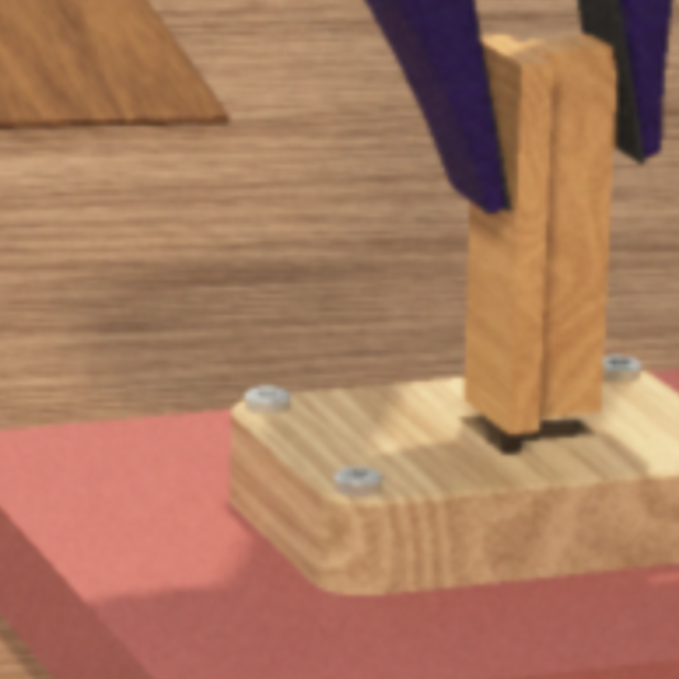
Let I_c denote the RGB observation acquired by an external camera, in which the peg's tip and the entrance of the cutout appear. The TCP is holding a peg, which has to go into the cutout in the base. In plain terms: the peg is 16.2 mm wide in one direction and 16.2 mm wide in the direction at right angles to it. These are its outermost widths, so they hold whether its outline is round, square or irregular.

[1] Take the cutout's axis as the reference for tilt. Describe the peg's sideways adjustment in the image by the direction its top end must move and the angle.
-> Right, 2.0°

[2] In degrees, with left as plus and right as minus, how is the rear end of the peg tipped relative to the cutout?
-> +2.0°

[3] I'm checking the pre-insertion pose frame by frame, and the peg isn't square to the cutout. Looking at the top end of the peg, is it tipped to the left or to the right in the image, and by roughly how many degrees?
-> To the left, about 2.0°
